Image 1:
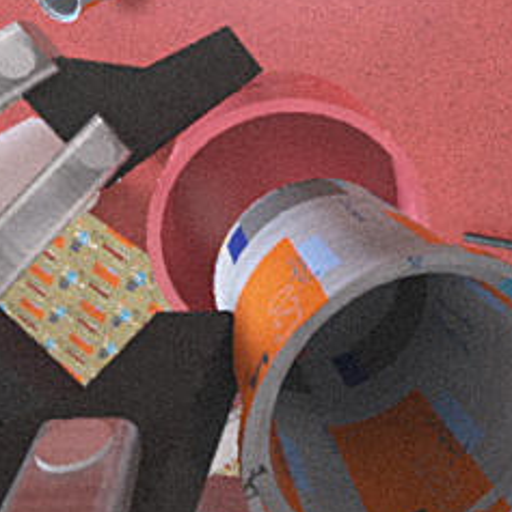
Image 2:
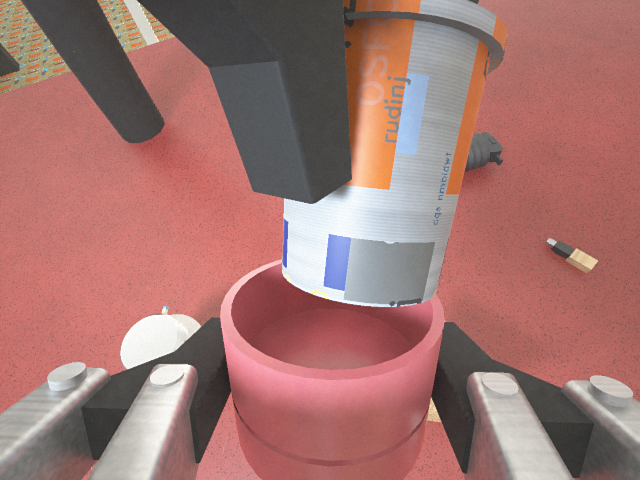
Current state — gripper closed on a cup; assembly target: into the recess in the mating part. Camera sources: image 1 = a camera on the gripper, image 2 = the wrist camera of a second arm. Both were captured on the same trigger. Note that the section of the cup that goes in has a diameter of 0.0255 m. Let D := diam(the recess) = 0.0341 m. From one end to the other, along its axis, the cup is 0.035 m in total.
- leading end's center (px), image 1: (315, 273)
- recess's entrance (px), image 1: (293, 235)
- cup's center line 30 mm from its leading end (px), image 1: (404, 395)
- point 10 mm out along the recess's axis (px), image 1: (297, 265)
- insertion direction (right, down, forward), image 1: [-0.19, -0.22, 0.96]
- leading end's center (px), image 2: (357, 274)
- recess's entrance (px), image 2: (331, 297)
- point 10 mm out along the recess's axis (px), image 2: (331, 244)
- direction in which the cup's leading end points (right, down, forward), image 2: [-0.09, 0.97, 0.23]
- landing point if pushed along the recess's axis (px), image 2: (356, 297)
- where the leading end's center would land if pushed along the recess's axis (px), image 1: (312, 259)

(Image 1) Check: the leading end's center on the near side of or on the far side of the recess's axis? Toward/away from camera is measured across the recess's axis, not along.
far side

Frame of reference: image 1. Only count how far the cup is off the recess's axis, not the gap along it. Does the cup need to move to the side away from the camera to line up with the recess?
No

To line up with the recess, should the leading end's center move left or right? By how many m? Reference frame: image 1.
left, 0.002 m

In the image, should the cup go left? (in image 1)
Yes

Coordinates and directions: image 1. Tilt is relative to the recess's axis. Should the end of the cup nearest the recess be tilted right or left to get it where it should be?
right

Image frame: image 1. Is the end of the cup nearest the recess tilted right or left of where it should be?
left
